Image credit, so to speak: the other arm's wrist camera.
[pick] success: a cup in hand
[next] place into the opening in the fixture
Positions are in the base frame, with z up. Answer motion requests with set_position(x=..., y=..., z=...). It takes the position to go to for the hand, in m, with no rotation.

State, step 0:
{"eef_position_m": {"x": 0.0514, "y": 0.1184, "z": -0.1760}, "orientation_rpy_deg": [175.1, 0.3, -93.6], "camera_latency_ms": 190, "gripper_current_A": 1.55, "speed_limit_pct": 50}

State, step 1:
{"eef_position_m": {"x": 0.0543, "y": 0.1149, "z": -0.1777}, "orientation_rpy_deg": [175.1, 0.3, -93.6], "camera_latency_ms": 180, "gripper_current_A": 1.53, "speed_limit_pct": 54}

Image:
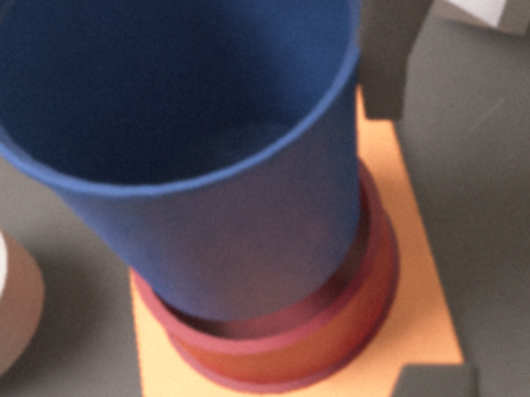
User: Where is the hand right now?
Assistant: {"x": 0.0543, "y": 0.1149, "z": -0.1777}
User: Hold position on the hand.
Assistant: set_position(x=0.0543, y=0.1149, z=-0.1777)
